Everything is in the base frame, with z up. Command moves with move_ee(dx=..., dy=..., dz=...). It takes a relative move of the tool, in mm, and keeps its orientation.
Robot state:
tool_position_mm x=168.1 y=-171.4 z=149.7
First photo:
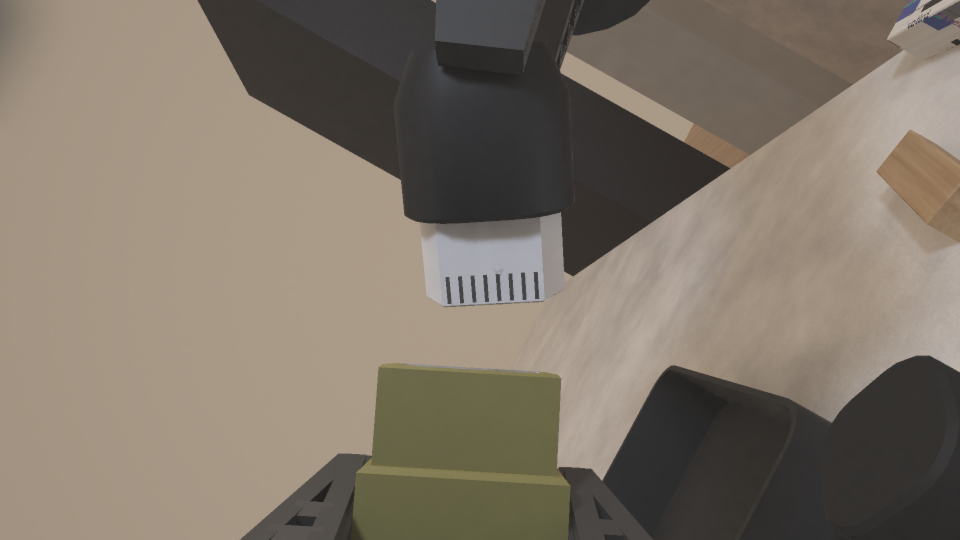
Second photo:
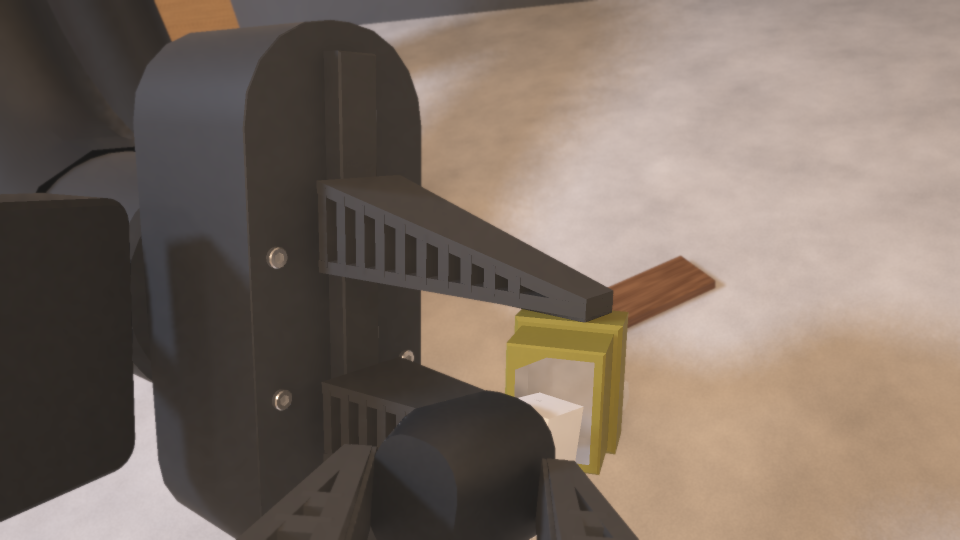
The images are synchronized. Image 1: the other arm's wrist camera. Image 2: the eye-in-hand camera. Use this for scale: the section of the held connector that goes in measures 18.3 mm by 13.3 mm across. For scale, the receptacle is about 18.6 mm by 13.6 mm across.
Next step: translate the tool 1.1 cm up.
move_ee(dx=0.0, dy=0.0, dz=11.0)
